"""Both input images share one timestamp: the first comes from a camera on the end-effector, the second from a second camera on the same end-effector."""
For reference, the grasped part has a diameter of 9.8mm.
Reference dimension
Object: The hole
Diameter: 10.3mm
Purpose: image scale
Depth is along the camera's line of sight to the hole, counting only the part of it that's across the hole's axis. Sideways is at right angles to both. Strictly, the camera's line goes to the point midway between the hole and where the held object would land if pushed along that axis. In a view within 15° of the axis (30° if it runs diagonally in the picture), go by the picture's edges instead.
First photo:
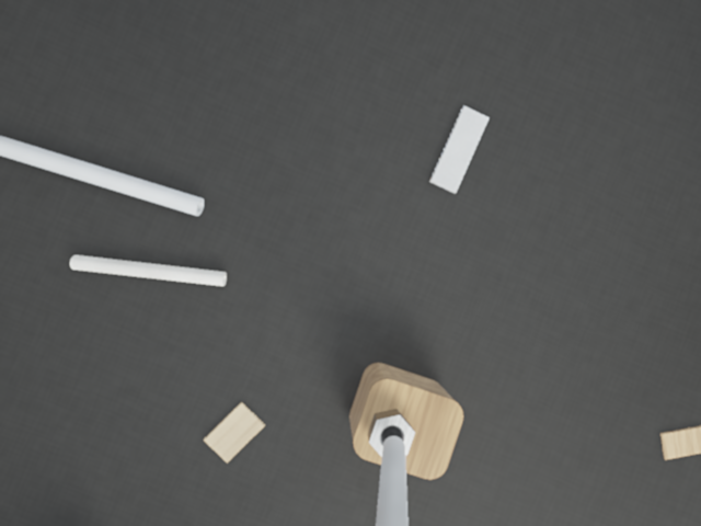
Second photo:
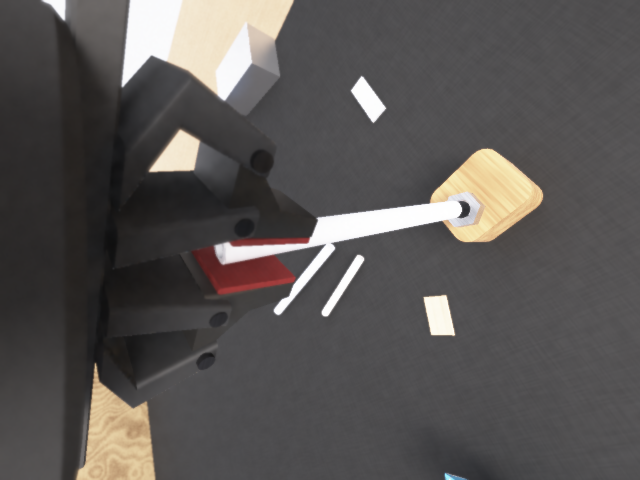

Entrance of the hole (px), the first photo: x=392, y=437
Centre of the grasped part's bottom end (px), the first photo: x=394, y=447
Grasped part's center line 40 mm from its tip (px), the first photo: x=392, y=500
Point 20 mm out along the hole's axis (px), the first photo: x=400, y=458
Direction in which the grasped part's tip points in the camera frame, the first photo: [0.12, 0.01, 0.99]
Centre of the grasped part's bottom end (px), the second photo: x=453, y=209
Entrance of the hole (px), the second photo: x=460, y=209
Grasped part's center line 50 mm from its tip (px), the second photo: x=397, y=218
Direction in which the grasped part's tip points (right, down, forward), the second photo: [0.78, -0.13, 0.62]
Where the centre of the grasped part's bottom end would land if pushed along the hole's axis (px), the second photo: x=459, y=210
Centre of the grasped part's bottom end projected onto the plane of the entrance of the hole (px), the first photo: x=390, y=437
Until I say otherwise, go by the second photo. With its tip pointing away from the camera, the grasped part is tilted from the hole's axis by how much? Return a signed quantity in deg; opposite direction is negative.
-3.5
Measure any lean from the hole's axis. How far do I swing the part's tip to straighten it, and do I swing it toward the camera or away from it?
3.5°, away from the camera
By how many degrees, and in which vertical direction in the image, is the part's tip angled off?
10.0° up
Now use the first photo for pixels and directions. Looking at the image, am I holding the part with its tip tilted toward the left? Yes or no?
No
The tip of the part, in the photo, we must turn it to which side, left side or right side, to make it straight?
left
